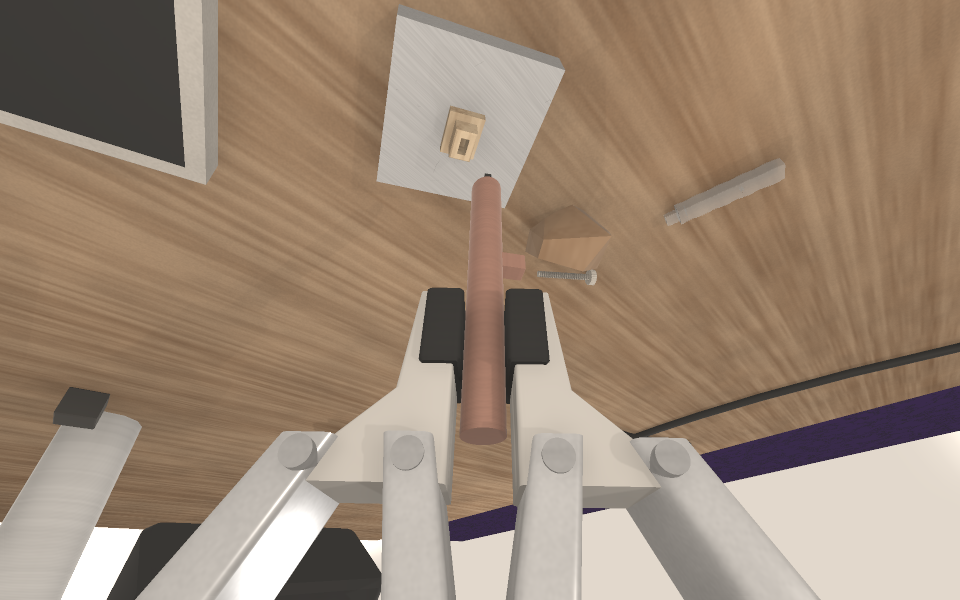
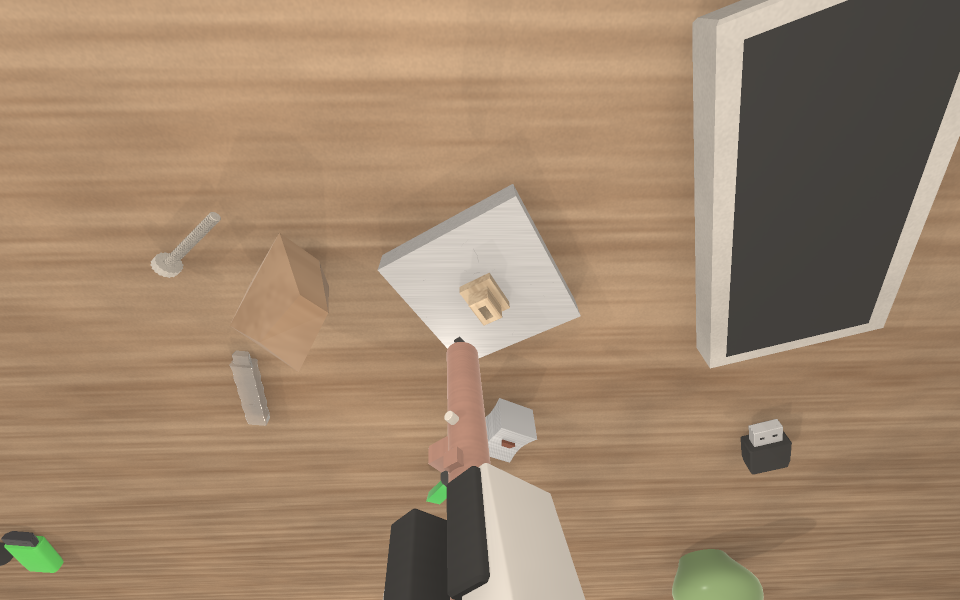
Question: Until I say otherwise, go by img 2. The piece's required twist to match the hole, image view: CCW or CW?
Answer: CW

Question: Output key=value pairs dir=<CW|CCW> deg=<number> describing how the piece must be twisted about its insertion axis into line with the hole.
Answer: dir=CW deg=6

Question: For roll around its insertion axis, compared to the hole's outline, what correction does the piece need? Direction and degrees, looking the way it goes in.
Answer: Clockwise 6°

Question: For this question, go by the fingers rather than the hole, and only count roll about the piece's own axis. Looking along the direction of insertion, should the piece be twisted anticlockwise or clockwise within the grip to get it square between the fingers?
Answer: anticlockwise

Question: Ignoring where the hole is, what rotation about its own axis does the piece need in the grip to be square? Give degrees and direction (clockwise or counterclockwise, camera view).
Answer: 11° counterclockwise

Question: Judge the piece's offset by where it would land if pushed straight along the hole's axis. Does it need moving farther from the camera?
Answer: No.

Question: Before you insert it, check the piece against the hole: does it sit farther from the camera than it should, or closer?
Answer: Farther

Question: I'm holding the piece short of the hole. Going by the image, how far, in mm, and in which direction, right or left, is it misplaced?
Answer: 7 mm, left

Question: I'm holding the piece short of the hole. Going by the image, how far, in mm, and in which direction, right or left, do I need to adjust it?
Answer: 7 mm, right

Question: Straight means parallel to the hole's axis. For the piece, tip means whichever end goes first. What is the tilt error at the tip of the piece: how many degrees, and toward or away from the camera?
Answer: 4° away from the camera

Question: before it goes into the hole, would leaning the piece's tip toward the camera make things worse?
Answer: no

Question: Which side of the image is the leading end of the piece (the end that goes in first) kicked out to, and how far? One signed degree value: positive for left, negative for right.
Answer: 3°

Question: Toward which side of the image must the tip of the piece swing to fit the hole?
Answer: Right
